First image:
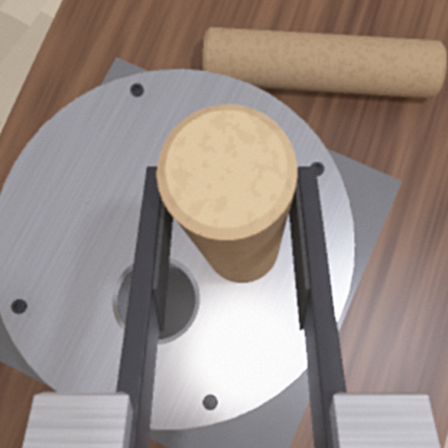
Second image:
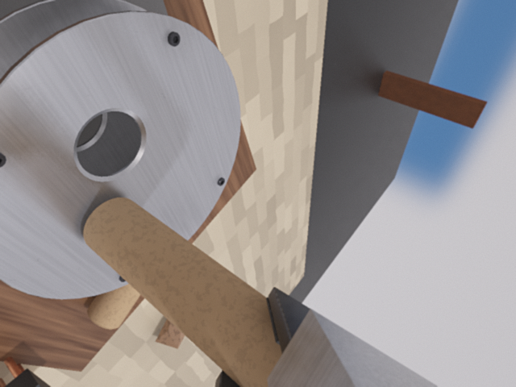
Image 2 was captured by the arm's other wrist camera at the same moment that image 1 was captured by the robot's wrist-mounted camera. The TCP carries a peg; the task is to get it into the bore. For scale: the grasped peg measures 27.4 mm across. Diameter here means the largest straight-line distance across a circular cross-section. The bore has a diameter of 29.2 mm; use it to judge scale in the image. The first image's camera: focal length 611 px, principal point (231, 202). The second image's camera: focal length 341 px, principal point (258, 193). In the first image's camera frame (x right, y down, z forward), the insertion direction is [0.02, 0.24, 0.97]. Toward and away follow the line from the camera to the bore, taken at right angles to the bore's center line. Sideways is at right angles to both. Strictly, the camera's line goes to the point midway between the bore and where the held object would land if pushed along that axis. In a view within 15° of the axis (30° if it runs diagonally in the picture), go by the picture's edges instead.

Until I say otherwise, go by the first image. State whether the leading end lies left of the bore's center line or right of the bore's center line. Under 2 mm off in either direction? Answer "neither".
Right
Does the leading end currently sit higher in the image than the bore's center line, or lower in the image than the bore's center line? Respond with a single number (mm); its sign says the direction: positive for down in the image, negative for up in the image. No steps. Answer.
-19.3
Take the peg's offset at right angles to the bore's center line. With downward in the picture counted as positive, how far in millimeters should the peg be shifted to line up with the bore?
+19.3 mm
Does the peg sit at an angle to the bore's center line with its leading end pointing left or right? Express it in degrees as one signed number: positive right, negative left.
+1
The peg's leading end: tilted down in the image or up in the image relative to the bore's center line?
Up
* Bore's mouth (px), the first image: (156, 299)
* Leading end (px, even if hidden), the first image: (242, 247)
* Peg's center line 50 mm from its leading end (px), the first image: (237, 224)
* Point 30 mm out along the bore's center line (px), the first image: (143, 291)
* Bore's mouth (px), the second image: (113, 146)
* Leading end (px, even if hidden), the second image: (110, 222)
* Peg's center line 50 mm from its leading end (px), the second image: (183, 281)
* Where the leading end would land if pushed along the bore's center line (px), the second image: (108, 220)
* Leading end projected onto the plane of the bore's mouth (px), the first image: (242, 247)
